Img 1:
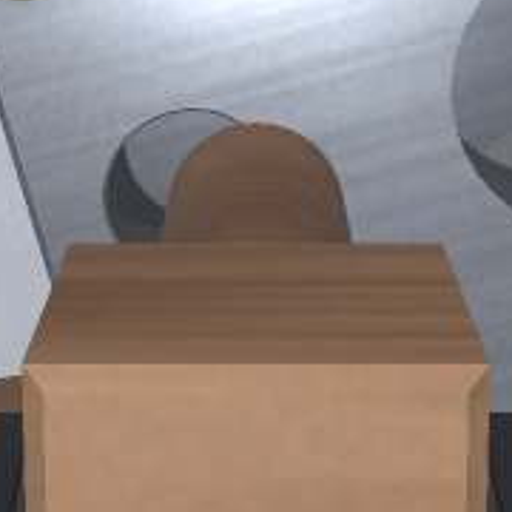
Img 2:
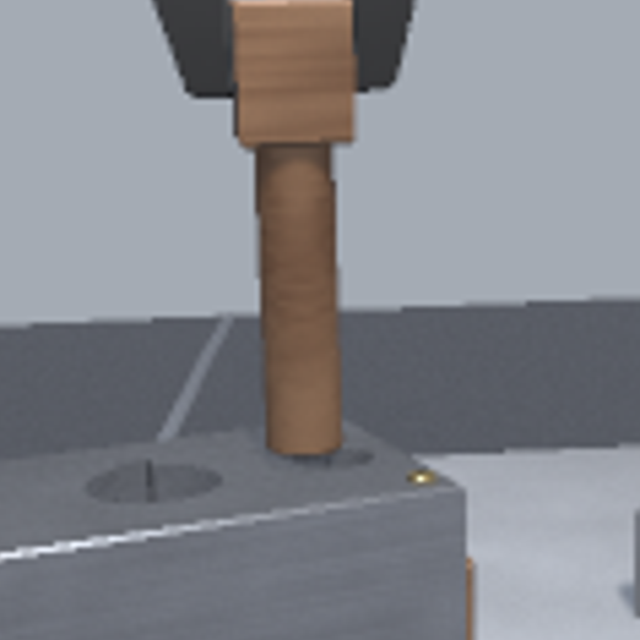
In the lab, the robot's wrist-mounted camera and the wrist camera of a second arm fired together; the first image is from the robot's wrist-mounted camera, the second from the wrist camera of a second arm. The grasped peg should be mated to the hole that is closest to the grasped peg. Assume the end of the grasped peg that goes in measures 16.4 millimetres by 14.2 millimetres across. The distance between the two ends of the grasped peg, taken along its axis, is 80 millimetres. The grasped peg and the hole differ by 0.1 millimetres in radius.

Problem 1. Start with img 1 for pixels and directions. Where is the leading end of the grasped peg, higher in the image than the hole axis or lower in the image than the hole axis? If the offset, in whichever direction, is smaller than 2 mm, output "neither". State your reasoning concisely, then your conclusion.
Tip at (255, 207), hole at (193, 198)
Gap along the axis ≈ 2.1 mm
Pushed straight in, it lands at (255, 202)
Its miss has a component of 3.8 px toward the bottom of the picture
Scale that way ≈ 11.94 px/mm
Offset = 3.8 / 11.94 = 0.3 mm
Answer: neither

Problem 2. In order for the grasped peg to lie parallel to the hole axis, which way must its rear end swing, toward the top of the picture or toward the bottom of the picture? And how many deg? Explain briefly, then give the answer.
Tip at (255, 207)
50 mm back along its center line: (255, 389)
If it were straight, that would be at (255, 389)
The difference has a component of 0.0 px toward the top of the picture
At about 16.8 px/mm, that's 0.0 / 16.8 = 0.0 mm
Its rear end leans asin(0.0 / 50) = 0° that way
Answer: 0°

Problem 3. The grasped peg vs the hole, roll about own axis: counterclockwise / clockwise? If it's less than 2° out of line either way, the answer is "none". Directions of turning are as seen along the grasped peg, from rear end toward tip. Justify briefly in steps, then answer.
Across its tip, its midline runs from (178, 207) to (333, 207)
Matched to the hole, that would run from (181, 227) to (330, 187)
So it's rolled about 15° clockwise
Answer: Clockwise

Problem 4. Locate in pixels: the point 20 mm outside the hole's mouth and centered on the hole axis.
(185, 254)

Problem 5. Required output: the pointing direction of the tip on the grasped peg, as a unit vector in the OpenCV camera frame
[0.00, -0.22, 0.98]

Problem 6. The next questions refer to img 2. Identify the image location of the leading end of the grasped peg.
(305, 448)

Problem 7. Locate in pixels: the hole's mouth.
(333, 457)

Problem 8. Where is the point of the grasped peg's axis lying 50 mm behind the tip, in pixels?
(294, 172)

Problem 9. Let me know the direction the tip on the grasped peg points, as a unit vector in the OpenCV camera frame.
[0.03, 0.97, 0.24]

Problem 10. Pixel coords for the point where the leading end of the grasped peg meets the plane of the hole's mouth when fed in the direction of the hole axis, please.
(305, 459)
